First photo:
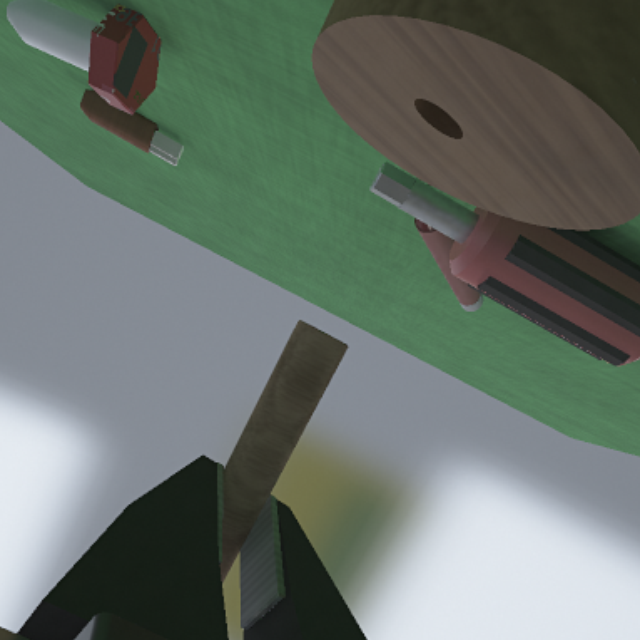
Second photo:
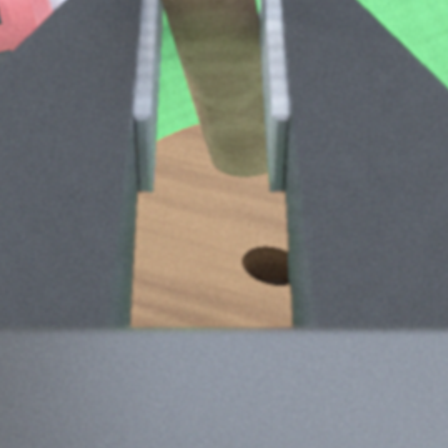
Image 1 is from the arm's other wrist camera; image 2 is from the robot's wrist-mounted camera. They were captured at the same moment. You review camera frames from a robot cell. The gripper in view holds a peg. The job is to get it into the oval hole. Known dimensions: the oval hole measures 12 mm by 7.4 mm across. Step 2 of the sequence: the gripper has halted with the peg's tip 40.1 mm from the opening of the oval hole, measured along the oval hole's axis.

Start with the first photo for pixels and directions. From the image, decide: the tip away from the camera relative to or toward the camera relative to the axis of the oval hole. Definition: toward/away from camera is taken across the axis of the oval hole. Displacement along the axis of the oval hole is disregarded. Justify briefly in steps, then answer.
The first photo: tip at x=324, y=332, oval hole at x=439, y=119
The second photo: tip at x=248, y=157, oval hole at x=272, y=266
Let g be the gap along the axis, d the offset away from the first photo's camera, and s the offset to the right in the first photo
s ≈ -0.7 mm
In the first photo it looks 38.6 mm out along the axis: 0.94 g + 0.34 d = 38.6
In the second photo it looks 16.8 mm out along the axis: 0.36 g + 0.92 d - 0.14 s = 16.8
Solving: g = 40.2 mm, d = 2.4 mm
So: Away
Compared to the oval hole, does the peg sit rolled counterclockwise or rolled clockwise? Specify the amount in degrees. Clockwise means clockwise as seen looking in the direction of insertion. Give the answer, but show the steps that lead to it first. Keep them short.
Across its tip, its midline runs from x=299, y=319 to x=348, y=345
Matched to the oval hole, that would run from x=303, y=321 to x=343, y=343
So it's rolled about 18° counterclockwise
So: Counterclockwise, 18°
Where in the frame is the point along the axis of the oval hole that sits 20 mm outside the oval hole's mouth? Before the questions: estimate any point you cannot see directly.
x=380, y=231
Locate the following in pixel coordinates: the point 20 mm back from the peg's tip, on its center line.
x=277, y=423
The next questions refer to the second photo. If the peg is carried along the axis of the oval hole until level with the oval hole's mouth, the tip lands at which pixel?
x=270, y=251
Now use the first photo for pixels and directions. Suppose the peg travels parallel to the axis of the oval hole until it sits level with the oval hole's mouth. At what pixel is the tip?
x=432, y=123
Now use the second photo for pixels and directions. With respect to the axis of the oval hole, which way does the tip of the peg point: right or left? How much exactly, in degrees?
0°
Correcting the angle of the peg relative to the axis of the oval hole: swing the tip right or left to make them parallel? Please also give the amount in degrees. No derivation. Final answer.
0°
